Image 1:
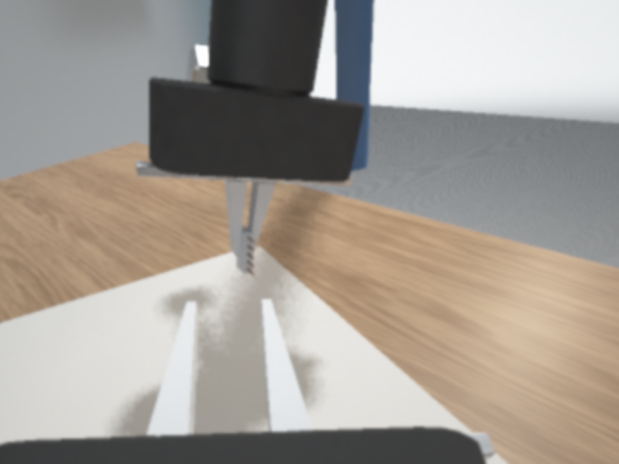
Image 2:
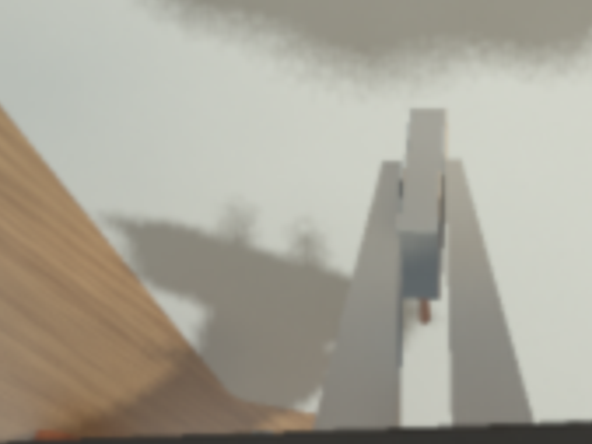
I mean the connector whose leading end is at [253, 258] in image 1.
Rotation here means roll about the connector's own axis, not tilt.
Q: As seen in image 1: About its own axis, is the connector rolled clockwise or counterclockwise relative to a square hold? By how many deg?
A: 4° counterclockwise

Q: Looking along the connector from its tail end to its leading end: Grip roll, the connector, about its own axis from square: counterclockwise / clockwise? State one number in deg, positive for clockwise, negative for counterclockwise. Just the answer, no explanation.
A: +4

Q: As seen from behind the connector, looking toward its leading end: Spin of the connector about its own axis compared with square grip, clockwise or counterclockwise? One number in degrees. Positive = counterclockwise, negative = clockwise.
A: -4
